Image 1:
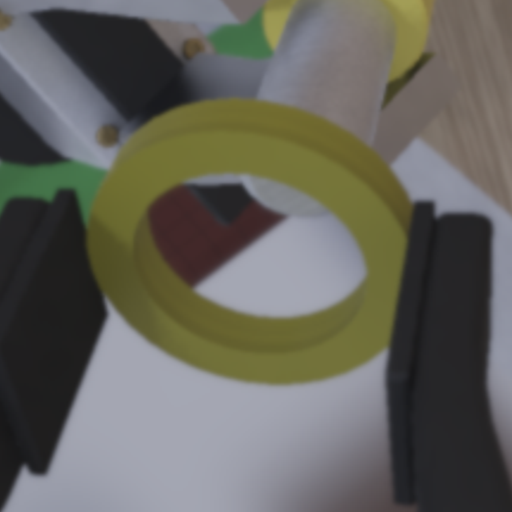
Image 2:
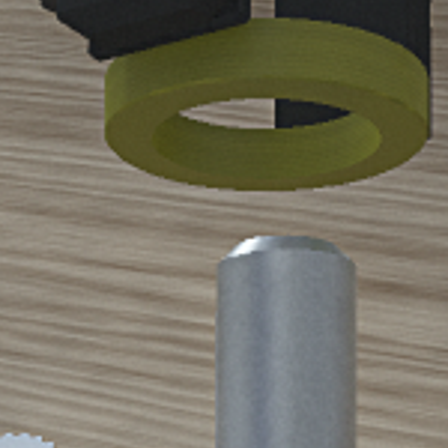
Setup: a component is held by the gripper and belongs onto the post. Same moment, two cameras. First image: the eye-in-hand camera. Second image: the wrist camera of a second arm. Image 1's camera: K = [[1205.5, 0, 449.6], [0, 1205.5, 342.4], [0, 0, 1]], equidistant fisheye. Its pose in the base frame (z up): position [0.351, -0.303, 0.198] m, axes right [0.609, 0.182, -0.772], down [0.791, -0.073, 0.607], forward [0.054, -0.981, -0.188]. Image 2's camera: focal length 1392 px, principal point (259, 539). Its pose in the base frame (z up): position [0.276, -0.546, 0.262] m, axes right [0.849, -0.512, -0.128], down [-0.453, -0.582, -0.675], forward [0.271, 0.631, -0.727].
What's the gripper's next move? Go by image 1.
It's lined up and straight, so push it straight on.
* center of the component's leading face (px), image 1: (259, 232)
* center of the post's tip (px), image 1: (296, 178)
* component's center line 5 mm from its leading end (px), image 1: (249, 264)
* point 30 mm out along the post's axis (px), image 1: (240, 371)
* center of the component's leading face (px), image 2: (266, 141)
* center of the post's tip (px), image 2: (286, 249)
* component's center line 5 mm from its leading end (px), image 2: (266, 96)
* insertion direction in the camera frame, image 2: [0.00, 1.00, -0.06]
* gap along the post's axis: 11.4 mm
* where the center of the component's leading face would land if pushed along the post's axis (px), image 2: (266, 247)
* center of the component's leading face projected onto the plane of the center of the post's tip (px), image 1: (280, 167)
